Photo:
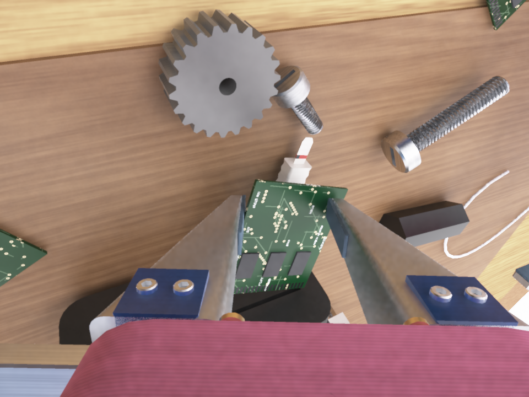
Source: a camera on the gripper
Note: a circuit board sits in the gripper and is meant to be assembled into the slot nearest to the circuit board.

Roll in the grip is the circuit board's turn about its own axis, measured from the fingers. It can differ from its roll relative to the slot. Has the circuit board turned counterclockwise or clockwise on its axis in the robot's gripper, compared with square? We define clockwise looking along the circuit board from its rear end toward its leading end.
counterclockwise

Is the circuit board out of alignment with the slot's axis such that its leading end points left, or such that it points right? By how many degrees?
14 degrees left

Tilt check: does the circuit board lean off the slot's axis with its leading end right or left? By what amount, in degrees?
14 degrees left

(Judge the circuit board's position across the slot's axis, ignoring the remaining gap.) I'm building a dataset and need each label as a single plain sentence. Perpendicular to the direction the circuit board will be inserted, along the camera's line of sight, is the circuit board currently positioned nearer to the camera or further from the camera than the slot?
It is positioned further from the camera.

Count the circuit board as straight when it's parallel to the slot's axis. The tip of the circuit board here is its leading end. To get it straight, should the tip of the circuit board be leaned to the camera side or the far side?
Lean it 18° to the far side.

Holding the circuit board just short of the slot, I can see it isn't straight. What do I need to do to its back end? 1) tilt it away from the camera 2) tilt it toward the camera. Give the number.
2

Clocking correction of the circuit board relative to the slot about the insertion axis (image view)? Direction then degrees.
CCW 2 deg
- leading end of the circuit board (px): (264, 290)
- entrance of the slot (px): (258, 303)
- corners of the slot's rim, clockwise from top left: (211, 319), (298, 285), (300, 289), (213, 323)
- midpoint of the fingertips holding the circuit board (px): (286, 205)
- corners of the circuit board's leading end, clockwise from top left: (219, 292), (301, 285), (303, 288), (220, 295)
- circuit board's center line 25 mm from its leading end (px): (280, 248)
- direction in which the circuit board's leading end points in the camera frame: [-0.29, 0.86, 0.41]
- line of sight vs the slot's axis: 30 degrees
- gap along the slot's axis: 10 mm
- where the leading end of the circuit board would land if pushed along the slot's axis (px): (263, 300)
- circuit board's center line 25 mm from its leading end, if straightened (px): (266, 258)
